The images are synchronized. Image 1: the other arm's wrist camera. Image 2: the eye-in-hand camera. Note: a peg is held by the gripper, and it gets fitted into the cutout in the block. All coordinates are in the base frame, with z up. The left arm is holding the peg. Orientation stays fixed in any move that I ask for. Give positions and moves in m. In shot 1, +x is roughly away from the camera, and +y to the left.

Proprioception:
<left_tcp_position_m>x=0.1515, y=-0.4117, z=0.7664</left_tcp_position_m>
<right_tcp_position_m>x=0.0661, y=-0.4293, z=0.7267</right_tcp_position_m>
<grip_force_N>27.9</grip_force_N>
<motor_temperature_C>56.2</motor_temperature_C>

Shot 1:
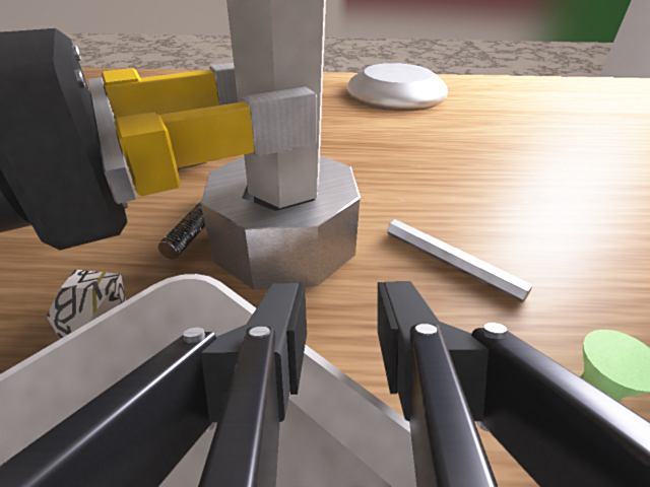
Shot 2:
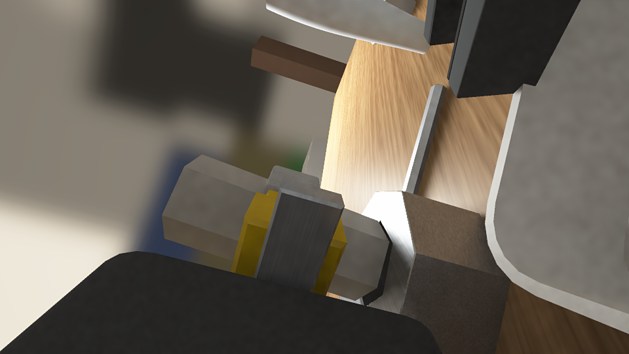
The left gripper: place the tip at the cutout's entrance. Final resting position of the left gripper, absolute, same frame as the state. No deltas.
x=0.1506, y=-0.4097, z=0.7645
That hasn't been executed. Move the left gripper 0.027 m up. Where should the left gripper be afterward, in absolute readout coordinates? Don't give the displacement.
x=0.1515, y=-0.4117, z=0.7934
